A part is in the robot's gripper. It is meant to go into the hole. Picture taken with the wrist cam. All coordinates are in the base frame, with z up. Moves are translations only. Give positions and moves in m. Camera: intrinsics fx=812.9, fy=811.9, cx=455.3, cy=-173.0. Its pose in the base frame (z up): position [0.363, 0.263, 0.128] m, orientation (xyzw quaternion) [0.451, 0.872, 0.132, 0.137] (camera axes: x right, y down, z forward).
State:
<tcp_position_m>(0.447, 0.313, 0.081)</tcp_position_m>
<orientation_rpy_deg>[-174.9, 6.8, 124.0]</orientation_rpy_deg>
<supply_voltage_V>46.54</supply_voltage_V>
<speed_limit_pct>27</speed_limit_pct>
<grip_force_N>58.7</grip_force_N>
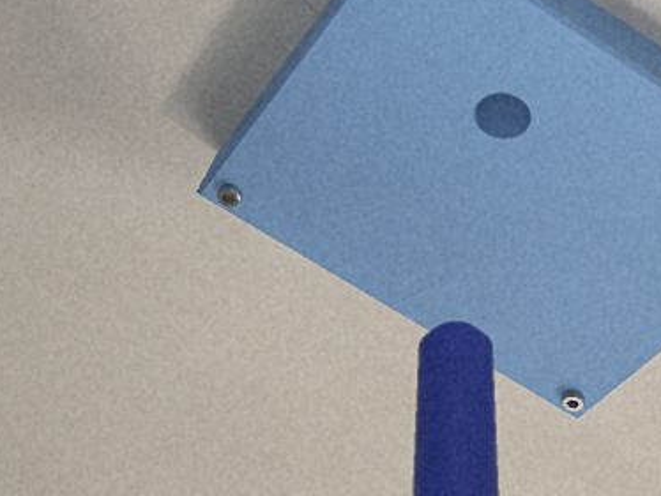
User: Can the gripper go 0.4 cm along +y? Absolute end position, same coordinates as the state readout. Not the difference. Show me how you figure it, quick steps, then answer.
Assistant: Now at (0.447, 0.313, 0.081)
Move by (0.000, 0.004, 0.000)
x: 0.447 + 0.000 = 0.447
y: 0.313 + 0.004 = 0.317
z: 0.081 + 0.000 = 0.081
=> (0.447, 0.317, 0.081)
